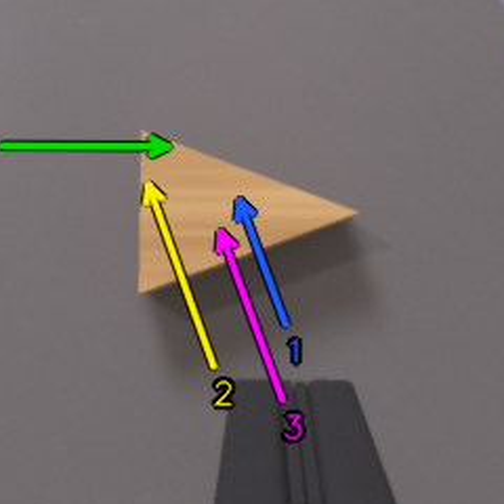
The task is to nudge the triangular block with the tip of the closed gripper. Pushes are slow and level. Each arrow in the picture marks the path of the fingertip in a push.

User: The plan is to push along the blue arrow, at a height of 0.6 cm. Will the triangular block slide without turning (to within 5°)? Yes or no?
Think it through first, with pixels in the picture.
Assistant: The push goes from (285, 324) to (239, 200).
In the picture, it goes mostly up.
The center of mass is at (213, 215).
The push's line passes right of the center of mass.
Pushing up, right of the center of mass, turns it counterclockwise.
Answer: No
